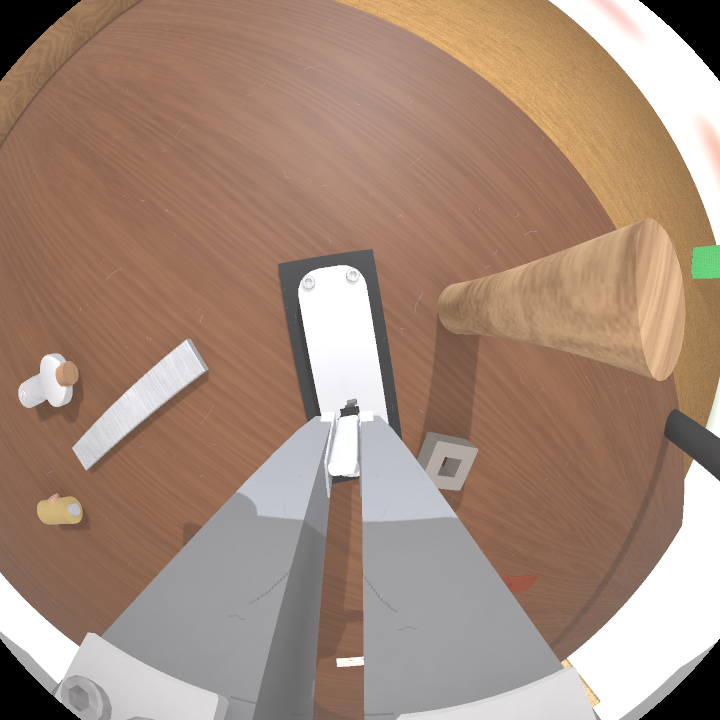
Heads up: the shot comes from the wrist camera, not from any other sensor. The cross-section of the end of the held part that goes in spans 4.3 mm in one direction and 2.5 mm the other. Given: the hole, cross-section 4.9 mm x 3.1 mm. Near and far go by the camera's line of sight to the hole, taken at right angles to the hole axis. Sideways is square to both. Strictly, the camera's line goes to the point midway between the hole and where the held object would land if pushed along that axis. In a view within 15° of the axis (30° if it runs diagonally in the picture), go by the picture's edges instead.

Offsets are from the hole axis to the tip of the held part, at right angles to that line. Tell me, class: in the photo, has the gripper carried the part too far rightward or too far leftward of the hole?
It has carried it too far leftward.
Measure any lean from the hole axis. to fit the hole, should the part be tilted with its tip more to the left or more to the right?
left
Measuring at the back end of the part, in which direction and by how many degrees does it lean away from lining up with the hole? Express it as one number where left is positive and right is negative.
+8°
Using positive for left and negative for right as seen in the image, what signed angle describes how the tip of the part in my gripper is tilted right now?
-8°
